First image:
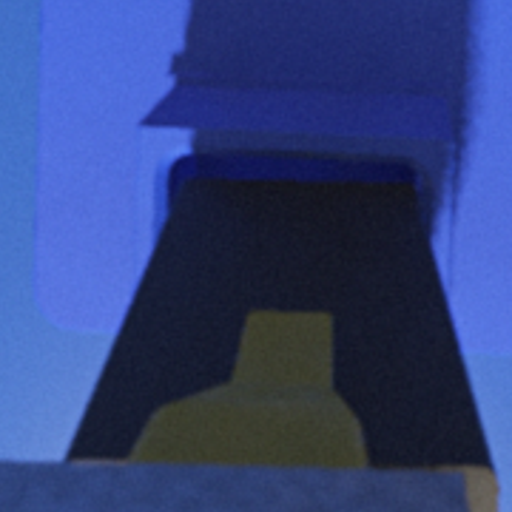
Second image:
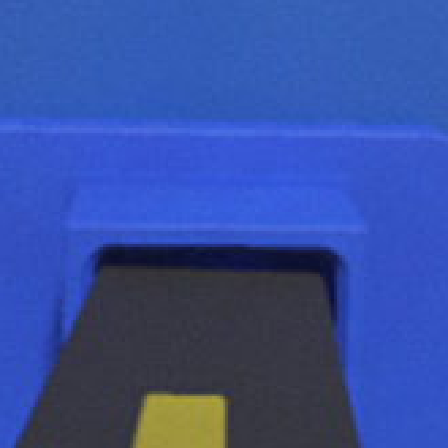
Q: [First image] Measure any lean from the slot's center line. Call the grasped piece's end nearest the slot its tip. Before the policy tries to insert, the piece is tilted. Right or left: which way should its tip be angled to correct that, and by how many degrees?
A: Right, 4 degrees

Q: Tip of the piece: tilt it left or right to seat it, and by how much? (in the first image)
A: Right by 4°

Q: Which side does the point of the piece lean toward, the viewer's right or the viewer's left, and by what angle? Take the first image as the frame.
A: The viewer's left, 4°

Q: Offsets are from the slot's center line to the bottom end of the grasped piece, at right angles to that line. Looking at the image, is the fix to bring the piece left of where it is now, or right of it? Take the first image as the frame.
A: The fix is to bring it left.
